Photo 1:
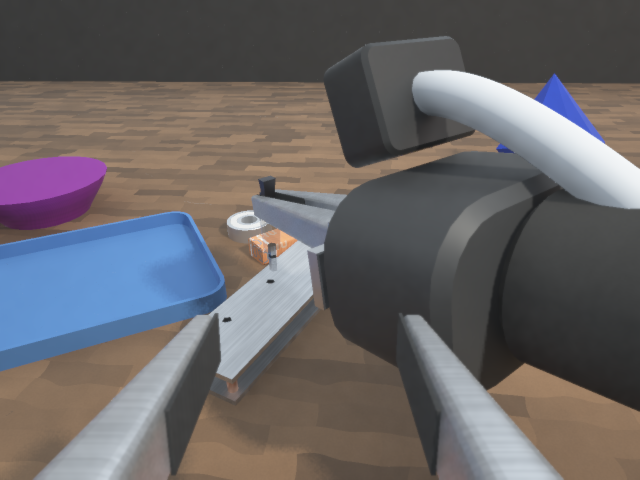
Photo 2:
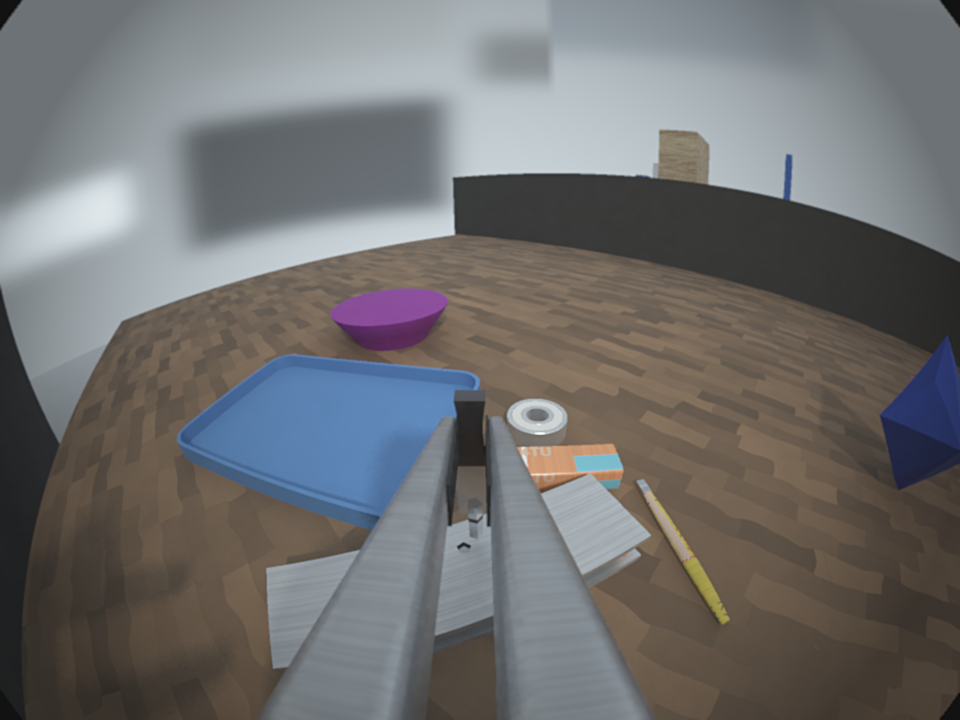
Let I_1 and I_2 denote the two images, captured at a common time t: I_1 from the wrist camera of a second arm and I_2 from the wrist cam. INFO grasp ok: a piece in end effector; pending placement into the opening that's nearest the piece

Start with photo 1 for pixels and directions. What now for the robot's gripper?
Turn the piece 23° counterclockwise, as seen from its top. Shift the piece 2.5 mm left and 4.1 mm towards the camera. Then slide it straight in.
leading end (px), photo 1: (273, 269)
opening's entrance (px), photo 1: (270, 281)
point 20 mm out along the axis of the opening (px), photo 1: (268, 251)
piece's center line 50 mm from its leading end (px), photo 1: (267, 189)
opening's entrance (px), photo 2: (463, 547)
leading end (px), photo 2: (475, 533)
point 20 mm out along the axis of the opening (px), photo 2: (460, 512)
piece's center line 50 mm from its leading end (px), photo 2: (470, 415)
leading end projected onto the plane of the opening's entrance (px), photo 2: (476, 542)
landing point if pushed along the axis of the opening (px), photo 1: (274, 277)
